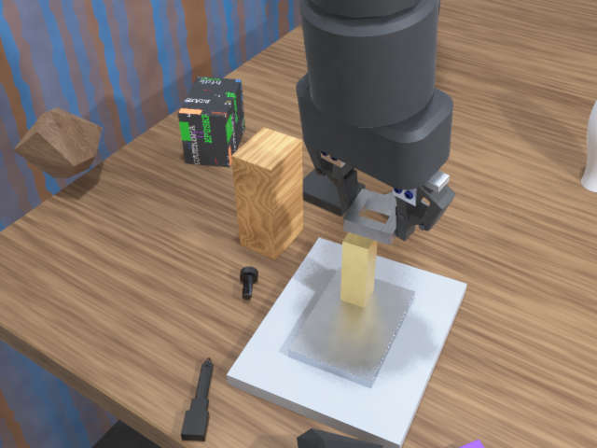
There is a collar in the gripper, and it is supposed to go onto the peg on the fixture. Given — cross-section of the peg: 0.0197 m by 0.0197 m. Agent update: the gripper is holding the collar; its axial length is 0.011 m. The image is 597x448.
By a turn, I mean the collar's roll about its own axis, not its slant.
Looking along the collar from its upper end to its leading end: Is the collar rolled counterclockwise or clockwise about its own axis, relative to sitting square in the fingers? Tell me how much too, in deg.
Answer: Counterclockwise, 15.4°

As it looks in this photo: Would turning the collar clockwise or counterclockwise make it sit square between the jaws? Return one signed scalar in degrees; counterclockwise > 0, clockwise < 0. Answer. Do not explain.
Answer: -15.4

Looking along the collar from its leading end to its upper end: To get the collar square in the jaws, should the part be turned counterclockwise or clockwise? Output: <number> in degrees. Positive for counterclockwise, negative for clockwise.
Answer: +15.4
